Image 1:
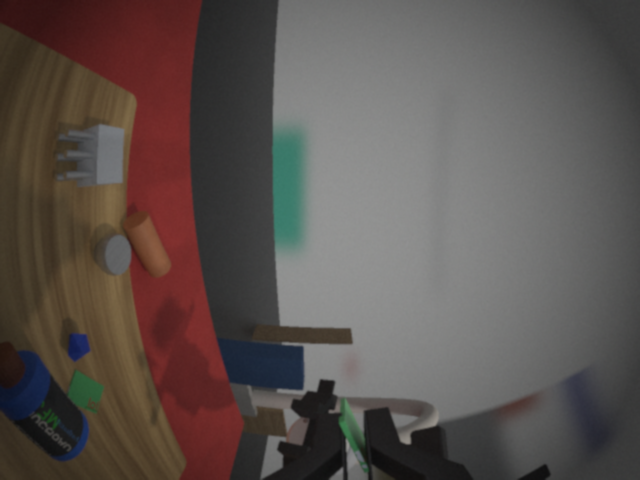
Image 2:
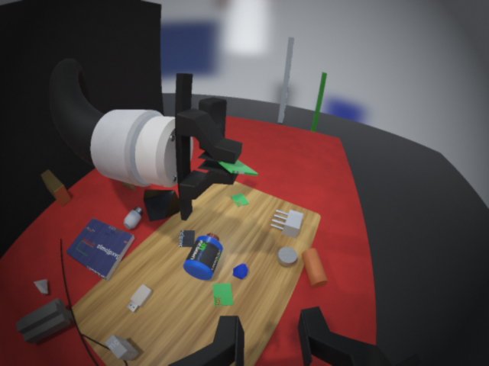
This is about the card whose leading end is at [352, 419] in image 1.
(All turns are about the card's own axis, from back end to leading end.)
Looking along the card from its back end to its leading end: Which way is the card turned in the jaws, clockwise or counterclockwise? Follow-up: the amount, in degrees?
18° counterclockwise

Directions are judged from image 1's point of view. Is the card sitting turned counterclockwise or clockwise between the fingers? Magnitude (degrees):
18° counterclockwise

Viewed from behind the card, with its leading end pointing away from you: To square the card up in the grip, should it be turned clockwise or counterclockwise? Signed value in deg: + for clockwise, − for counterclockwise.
18
